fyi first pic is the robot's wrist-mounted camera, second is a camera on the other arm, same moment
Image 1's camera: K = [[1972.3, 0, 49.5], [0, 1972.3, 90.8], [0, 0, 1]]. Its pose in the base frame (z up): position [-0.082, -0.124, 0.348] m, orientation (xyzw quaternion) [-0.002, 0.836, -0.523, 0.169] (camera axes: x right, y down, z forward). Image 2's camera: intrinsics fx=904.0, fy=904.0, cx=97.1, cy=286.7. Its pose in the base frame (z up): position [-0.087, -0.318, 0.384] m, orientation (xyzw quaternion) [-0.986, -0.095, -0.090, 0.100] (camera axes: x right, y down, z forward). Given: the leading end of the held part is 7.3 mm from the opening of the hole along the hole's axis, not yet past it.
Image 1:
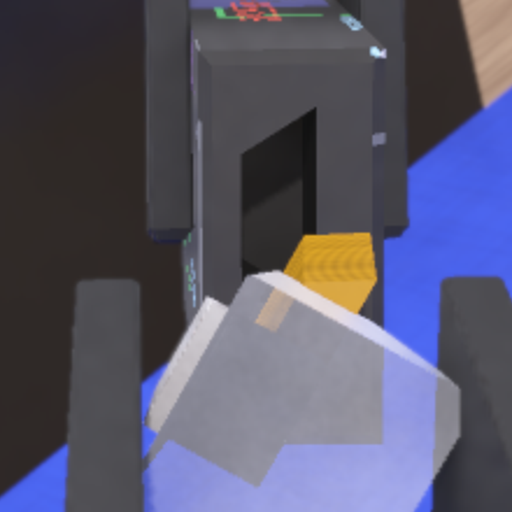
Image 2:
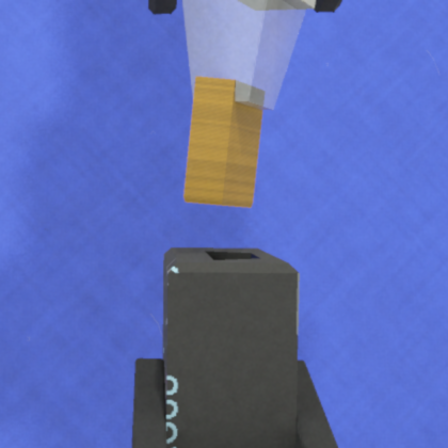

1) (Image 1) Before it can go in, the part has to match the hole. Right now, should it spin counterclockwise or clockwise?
counterclockwise

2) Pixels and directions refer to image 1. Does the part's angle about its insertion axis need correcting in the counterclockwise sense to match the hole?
Yes.

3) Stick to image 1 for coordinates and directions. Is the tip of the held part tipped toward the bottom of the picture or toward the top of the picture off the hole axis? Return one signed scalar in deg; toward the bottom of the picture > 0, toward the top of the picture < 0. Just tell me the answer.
0.1

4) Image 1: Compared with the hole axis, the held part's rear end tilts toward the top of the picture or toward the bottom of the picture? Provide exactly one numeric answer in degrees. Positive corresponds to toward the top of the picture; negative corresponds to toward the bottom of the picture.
0.1

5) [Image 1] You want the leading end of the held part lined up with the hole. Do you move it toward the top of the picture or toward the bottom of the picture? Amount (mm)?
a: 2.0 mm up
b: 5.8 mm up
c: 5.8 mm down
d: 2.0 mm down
b

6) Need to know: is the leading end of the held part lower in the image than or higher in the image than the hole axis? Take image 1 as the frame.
lower

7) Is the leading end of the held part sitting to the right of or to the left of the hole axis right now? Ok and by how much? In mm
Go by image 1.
1.1 mm right

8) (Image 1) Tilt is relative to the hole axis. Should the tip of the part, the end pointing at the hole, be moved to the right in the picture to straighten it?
No

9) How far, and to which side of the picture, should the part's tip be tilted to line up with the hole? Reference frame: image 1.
5.2° to the left
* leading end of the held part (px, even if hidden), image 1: x=296, y=302
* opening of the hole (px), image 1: x=278, y=222
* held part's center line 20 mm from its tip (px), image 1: x=294, y=365
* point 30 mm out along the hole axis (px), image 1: x=308, y=304
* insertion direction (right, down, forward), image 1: [0.04, -0.15, 0.99]
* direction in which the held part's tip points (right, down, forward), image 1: [0.13, -0.14, 0.98]
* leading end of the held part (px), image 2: x=223, y=205
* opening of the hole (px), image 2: x=232, y=255
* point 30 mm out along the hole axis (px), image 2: x=235, y=49
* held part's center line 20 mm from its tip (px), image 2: x=237, y=73
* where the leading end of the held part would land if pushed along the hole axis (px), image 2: x=222, y=253
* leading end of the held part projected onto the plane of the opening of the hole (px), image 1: x=289, y=283

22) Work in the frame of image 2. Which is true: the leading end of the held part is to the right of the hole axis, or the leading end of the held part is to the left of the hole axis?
left
